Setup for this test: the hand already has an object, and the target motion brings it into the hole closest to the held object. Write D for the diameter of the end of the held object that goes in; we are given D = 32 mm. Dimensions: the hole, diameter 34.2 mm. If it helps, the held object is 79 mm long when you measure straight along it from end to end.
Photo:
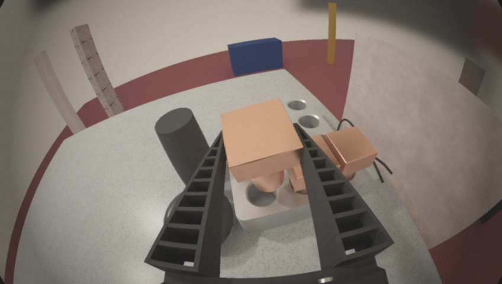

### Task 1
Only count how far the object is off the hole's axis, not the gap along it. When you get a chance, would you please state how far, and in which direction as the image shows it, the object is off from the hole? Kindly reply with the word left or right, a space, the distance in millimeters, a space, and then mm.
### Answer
right 7.9 mm
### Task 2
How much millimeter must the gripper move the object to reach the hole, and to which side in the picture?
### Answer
7.9 mm to the left
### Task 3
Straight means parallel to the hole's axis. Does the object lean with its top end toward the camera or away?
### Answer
toward
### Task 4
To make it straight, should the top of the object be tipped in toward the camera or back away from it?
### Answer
It should be tipped 12 degrees back away from the camera.
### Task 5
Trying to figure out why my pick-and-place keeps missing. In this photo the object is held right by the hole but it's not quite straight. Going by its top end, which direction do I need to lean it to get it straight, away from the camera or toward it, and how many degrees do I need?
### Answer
Away from the camera, 12°
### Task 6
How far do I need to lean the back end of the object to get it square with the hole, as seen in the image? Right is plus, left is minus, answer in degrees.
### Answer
4°
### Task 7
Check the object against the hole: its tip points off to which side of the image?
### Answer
Right
